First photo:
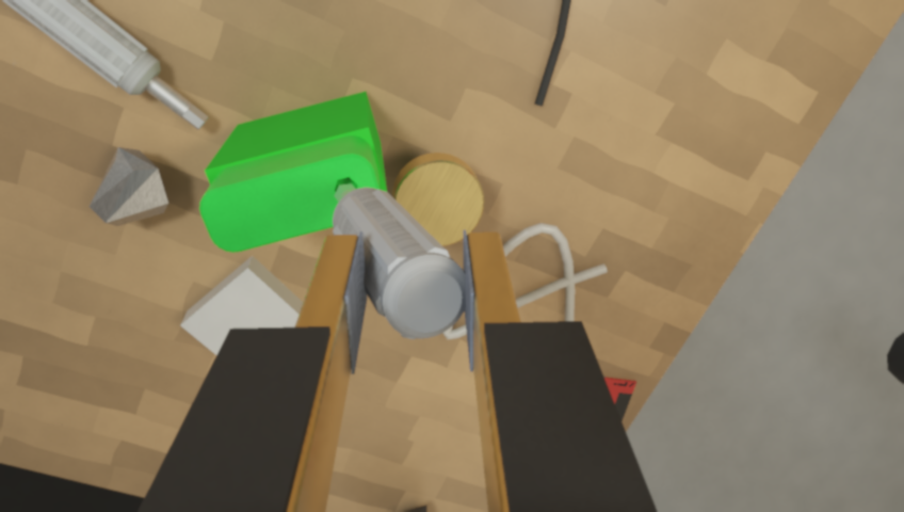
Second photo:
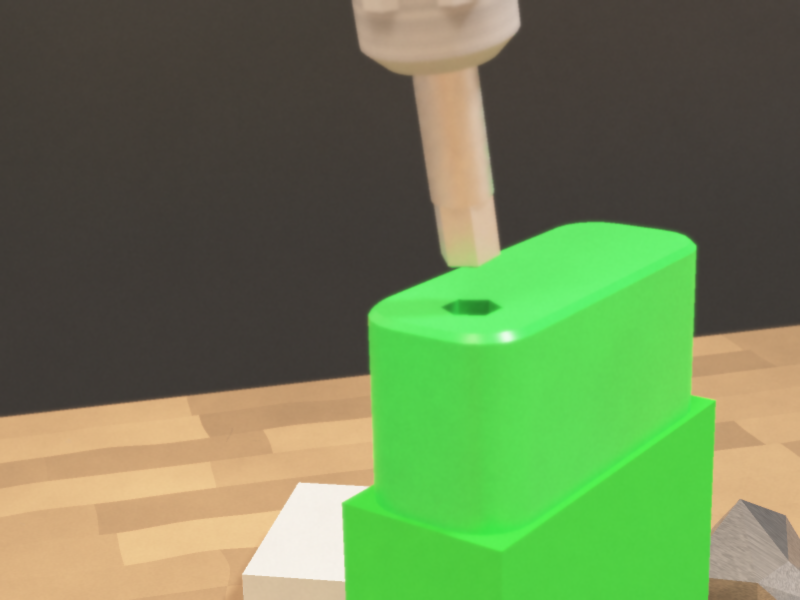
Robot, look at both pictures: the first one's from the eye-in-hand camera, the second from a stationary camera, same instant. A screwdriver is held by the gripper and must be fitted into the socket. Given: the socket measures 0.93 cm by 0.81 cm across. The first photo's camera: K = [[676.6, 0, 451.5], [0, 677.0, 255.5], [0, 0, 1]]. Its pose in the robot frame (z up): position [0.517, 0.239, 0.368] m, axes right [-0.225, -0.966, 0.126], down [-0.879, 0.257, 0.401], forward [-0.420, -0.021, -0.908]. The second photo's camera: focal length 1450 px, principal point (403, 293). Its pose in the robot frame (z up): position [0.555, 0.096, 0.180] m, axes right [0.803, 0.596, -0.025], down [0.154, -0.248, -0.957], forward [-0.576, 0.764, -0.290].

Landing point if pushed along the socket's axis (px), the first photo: (346, 187)
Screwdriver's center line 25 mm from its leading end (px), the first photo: (360, 212)

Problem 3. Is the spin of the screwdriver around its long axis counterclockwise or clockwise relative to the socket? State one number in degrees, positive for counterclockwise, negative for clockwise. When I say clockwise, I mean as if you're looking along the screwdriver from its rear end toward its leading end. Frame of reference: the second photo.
-13

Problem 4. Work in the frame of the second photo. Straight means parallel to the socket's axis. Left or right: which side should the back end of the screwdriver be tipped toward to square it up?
Right

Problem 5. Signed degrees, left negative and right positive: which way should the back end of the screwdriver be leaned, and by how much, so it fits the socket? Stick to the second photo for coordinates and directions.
+7°
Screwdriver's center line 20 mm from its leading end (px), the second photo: (453, 129)
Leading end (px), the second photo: (471, 257)
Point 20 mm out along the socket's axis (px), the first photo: (345, 205)
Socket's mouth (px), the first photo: (346, 188)
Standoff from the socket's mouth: 7.7 mm

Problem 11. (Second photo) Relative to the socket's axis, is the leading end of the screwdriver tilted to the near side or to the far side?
Far side
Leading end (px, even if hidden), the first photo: (345, 194)
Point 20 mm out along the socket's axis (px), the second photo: (470, 174)
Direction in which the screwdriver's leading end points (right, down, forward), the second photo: [0.15, 0.88, 0.46]
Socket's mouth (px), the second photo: (471, 307)
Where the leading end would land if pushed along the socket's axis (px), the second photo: (471, 307)

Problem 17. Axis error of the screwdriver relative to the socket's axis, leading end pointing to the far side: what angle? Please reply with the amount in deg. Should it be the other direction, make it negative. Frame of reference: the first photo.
5

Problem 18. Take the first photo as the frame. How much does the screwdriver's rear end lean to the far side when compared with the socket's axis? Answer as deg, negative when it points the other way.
-5
